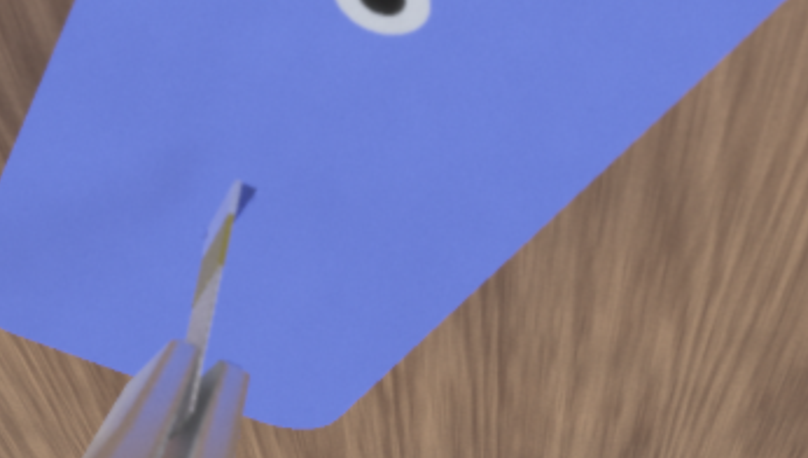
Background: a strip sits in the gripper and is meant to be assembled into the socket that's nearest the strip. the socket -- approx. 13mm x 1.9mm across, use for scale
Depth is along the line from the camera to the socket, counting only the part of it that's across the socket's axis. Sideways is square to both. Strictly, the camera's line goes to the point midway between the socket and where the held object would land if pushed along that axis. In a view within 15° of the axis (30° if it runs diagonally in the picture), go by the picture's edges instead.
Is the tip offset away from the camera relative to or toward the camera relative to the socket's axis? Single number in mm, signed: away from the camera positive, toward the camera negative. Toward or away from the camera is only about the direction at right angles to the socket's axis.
-11.6
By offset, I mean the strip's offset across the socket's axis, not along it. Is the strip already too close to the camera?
Yes
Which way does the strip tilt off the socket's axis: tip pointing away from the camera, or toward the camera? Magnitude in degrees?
Toward, 6.8 degrees
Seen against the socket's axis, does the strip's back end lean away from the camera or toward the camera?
Away
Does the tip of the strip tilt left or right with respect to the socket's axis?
Left
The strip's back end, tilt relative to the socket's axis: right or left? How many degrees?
Right, 4.3 degrees
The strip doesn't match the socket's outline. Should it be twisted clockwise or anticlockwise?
clockwise
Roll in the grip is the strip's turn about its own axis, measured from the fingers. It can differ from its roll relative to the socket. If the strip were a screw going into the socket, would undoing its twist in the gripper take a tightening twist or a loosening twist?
It would take a tightening twist of 7.8 degrees.
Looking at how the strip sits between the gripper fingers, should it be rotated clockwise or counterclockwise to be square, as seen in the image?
Clockwise
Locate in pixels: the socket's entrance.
[229, 215]
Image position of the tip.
[224, 205]
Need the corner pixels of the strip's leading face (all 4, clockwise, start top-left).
[235, 179], [242, 181], [214, 229], [208, 227]
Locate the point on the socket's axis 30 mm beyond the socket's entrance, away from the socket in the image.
[161, 439]
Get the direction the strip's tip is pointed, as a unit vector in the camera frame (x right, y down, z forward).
[0.05, -0.92, 0.38]
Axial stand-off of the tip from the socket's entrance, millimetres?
7.2 mm
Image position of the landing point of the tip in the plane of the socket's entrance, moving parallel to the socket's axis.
[240, 154]
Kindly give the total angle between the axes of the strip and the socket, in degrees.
8.1 degrees
